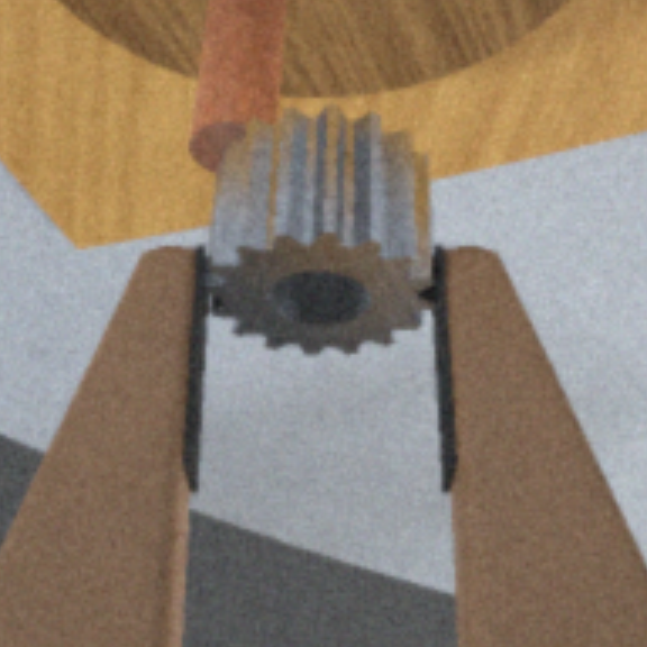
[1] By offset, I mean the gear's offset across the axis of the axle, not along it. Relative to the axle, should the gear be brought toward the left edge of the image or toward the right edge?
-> It should be brought toward the left edge.
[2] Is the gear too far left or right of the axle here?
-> right
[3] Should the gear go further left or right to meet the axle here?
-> left
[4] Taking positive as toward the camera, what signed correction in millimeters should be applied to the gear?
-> +2.6 mm
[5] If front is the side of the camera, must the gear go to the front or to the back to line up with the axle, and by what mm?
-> To the front, 2.6 mm.
